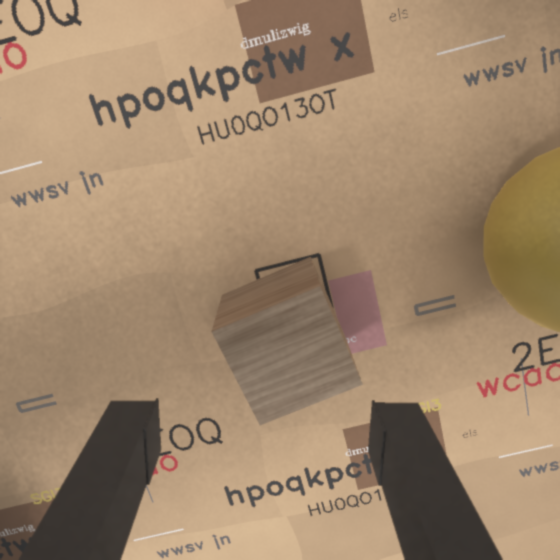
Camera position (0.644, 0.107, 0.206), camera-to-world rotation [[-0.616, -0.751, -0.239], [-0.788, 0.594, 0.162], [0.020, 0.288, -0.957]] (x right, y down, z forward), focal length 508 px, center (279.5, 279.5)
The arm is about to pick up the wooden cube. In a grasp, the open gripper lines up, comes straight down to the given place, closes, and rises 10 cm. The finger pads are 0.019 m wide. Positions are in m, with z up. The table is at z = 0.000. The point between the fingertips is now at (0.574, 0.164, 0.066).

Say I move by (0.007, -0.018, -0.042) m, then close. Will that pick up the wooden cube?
Yes.

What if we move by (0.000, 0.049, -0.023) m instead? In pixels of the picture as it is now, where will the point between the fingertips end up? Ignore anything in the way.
(162, 462)

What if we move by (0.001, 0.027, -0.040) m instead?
(210, 404)
